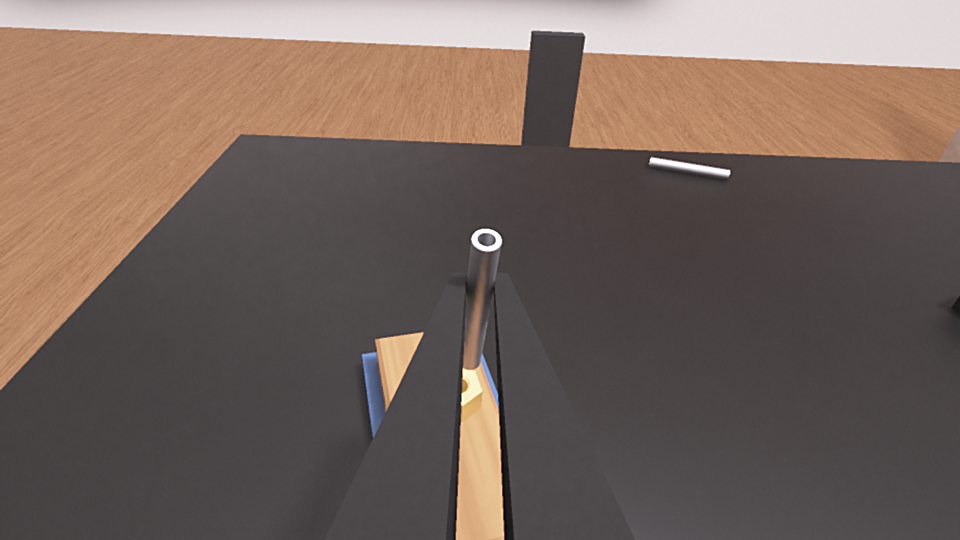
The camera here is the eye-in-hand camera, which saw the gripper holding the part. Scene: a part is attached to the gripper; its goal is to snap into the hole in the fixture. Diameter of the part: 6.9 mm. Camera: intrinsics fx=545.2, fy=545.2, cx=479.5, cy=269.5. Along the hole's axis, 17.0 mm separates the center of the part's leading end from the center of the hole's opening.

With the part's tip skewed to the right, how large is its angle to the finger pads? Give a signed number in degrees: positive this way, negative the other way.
-5
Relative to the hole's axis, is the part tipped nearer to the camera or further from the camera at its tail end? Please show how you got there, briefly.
If it were straight, the part would be seen about 45° from end-on
It's seen about 31° from end-on
Its tail end leans 45 - 31 = 14° nearer to the camera, so its tip points further from the camera
So: Nearer
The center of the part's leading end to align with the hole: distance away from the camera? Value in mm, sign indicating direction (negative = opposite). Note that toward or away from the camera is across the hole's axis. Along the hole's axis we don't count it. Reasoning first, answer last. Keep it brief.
Tip at [469, 360], hole at [456, 384]
Gap along the axis ≈ 17.0 mm
Pushed straight in, it lands at [467, 398]
Its miss has a component of 14.0 px nearer to the camera
Scale that way ≈ 2.34 px/mm
Offset = 14.0 / 2.34 = 6.0 mm
So: 6.0
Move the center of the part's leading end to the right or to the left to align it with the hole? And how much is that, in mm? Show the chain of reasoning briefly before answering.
Tip at [469, 360], hole at [456, 384]
Gap along the axis ≈ 17.0 mm
Pushed straight in, it lands at [467, 398]
Its miss has a component of 11.8 px to the right
Scale that way ≈ 3.07 px/mm
Offset = 11.8 / 3.07 = 3.8 mm
So: Left, 3.8 mm
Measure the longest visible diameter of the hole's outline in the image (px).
23 px
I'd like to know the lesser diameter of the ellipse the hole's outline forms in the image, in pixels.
17 px
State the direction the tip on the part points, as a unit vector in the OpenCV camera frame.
[-0.09, 0.64, 0.77]
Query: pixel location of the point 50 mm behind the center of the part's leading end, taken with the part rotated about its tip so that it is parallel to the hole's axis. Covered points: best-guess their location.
[475, 217]
